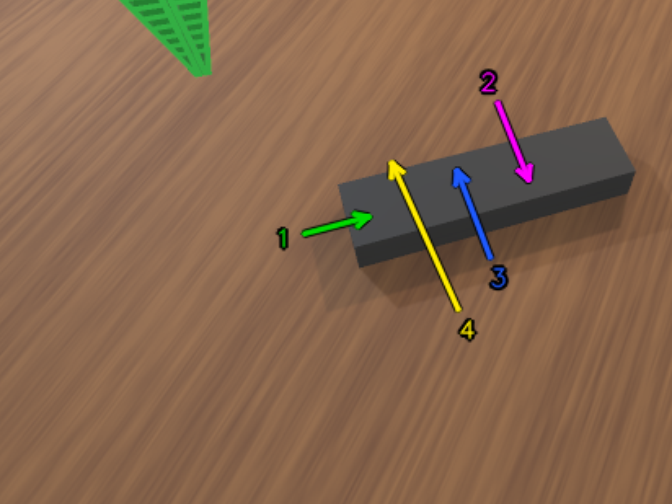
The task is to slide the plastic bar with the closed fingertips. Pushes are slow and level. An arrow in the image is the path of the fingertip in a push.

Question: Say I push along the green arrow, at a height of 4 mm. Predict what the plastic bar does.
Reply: It slides along with almost no turn.
